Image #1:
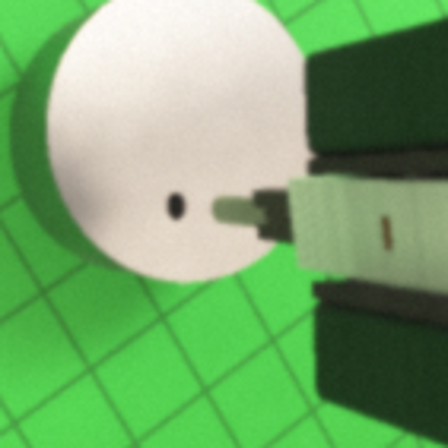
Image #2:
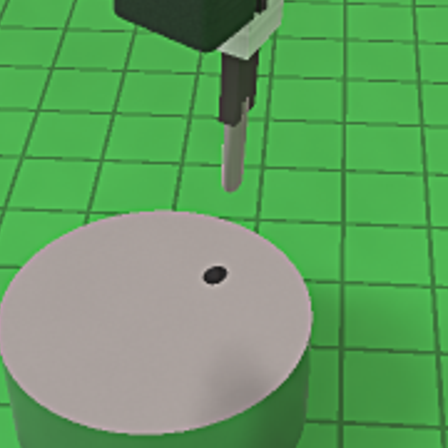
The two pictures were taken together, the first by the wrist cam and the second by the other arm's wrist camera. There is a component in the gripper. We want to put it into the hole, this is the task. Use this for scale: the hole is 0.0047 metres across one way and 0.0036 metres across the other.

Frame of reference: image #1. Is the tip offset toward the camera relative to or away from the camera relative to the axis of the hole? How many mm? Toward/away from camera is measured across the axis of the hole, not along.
Toward, 3 mm

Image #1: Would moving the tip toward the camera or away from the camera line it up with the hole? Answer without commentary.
Away

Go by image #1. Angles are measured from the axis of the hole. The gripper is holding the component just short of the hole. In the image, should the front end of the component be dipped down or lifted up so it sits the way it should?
down

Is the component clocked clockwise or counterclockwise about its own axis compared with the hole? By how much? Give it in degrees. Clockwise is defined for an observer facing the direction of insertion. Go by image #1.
Can't tell exactly from this view: probably between 3° clockwise and 25° counterclockwise. A closer look or another angle would help.

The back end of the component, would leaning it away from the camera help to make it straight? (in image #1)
Yes

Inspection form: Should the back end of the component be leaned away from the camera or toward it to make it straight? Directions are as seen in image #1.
The back end should be leaned 3° away from the camera.

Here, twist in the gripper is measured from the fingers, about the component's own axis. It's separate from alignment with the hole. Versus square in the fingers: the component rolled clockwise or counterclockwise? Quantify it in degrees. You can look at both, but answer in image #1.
Unclear from this view: somewhere between 2° clockwise and 27° counterclockwise. A closer look or another angle would help.
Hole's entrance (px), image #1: (176, 206)
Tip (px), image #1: (217, 209)
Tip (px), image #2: (231, 186)
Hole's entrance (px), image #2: (215, 275)
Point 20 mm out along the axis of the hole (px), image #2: (213, 179)
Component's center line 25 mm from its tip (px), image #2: (241, 47)
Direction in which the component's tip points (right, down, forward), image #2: [-0.06, 0.74, 0.67]
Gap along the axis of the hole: 20 mm
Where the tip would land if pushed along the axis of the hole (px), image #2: (232, 282)
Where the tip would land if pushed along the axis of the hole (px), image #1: (157, 207)

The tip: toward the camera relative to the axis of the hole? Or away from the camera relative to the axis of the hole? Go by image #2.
Toward

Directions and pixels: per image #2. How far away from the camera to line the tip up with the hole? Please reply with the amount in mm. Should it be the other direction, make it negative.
2
